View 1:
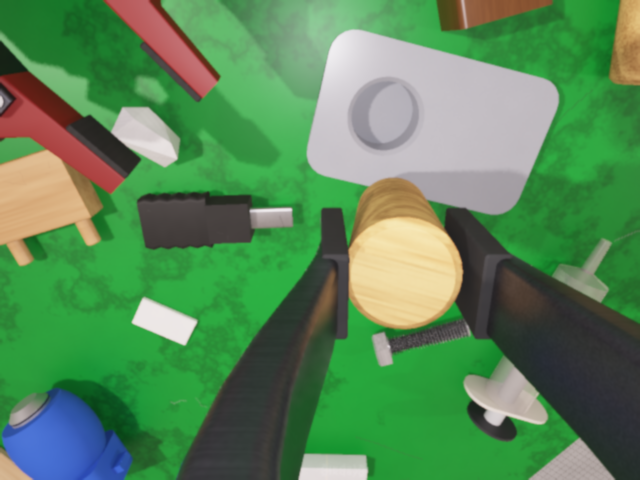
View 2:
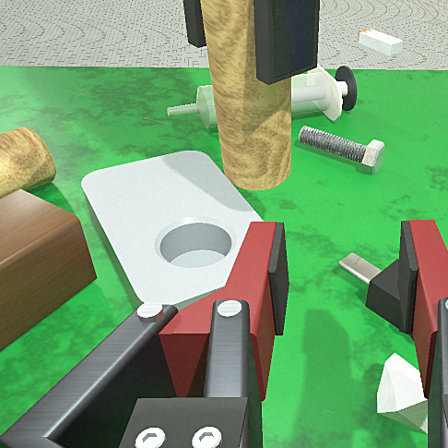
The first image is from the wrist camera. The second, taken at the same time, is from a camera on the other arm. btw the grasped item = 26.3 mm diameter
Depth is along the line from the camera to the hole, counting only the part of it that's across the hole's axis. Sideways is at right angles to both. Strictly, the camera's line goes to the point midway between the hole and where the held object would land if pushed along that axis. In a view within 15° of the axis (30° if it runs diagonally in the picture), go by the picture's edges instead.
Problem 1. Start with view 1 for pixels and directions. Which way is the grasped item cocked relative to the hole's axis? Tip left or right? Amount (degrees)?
Right, 1.3°
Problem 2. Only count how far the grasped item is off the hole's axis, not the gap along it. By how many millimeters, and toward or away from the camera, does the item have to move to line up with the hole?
29 mm toward the camera.
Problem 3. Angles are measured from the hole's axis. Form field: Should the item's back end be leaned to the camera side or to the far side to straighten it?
The back end should be leaned 11.0° to the far side.
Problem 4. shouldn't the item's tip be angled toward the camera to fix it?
yes
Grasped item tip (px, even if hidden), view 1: x=392, y=211
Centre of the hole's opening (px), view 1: x=385, y=117
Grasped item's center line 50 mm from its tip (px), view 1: x=397, y=243
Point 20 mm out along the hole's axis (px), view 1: x=393, y=125
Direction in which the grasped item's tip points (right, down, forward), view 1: [0.12, -0.25, 0.96]
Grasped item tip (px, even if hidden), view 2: x=257, y=169
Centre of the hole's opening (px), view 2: x=195, y=240
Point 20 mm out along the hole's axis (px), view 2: x=190, y=197
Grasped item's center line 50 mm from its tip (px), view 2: x=250, y=55
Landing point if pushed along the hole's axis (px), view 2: x=258, y=205
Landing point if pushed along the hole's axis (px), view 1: x=386, y=197
